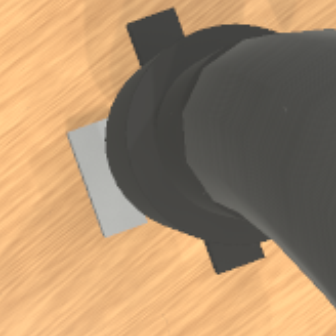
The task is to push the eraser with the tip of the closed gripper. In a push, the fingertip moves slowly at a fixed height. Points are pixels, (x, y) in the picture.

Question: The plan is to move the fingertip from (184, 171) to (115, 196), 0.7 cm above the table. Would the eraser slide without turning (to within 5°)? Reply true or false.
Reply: false
